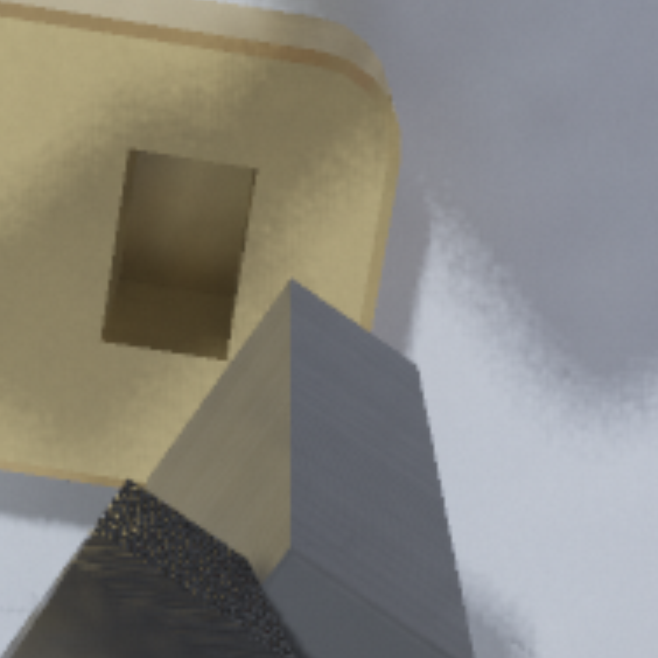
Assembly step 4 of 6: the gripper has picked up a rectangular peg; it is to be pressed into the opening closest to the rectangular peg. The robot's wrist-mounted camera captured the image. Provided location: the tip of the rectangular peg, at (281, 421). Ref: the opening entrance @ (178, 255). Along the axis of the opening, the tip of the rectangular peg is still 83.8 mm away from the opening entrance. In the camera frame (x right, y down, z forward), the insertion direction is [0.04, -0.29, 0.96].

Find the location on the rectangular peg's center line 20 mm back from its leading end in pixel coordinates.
(280, 498)

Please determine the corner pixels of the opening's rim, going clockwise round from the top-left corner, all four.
(128, 148), (257, 168), (226, 361), (100, 341)

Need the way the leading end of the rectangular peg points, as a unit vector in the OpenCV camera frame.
[0.04, -0.29, 0.96]

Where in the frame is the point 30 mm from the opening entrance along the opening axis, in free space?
(164, 318)

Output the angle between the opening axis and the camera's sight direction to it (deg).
10

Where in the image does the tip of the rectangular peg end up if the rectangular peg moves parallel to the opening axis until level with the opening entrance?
(284, 215)

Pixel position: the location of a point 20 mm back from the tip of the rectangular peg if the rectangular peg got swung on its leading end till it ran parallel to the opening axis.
(280, 498)

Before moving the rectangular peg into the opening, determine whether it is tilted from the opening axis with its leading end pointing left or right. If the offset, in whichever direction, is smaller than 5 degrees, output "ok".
ok

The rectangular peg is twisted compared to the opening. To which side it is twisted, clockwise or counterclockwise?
Clockwise

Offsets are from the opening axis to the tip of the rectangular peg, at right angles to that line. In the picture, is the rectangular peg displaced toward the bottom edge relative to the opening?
No

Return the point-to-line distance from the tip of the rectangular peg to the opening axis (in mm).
10.8
